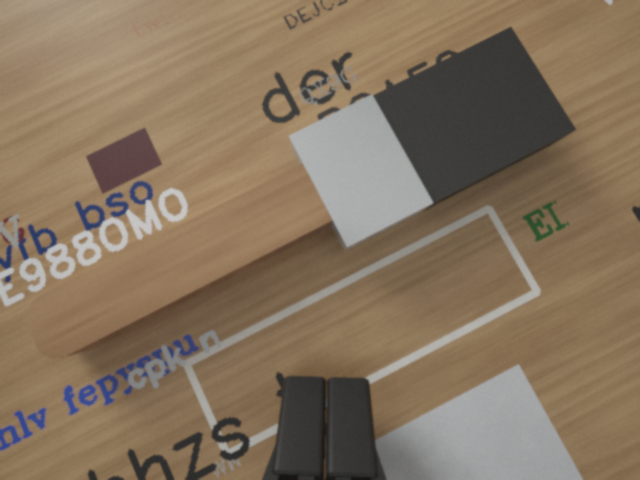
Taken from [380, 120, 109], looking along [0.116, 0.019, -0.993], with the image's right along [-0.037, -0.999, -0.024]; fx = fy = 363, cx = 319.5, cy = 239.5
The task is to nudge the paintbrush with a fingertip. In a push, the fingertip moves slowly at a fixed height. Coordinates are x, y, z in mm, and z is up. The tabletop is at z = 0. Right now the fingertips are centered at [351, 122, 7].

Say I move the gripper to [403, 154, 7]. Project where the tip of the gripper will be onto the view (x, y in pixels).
[205, 206]

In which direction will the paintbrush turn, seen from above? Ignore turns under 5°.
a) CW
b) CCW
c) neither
a
